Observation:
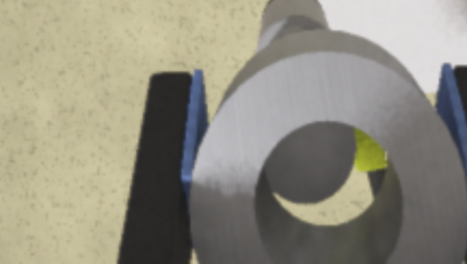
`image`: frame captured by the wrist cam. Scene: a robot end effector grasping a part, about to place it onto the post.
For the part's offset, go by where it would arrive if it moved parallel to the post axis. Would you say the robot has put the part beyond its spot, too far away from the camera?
Yes
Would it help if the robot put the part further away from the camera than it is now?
No
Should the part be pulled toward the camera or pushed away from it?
pulled
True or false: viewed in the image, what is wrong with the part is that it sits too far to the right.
True
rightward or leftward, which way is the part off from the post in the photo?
rightward
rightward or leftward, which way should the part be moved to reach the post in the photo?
leftward
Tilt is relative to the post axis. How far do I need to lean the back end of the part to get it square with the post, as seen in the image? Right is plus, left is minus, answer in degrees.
2°
